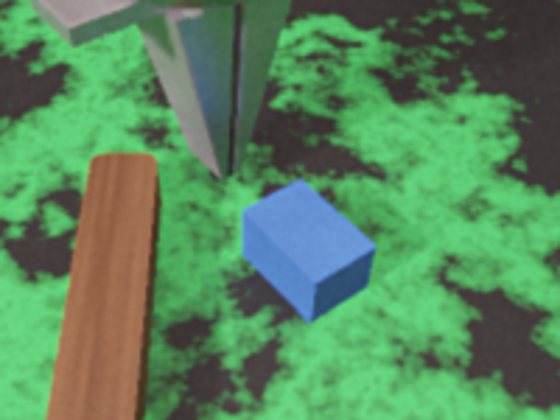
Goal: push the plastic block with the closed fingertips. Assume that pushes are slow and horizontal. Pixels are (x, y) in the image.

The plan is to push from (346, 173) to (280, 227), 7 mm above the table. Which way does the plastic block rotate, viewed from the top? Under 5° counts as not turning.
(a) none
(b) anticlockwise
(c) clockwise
b
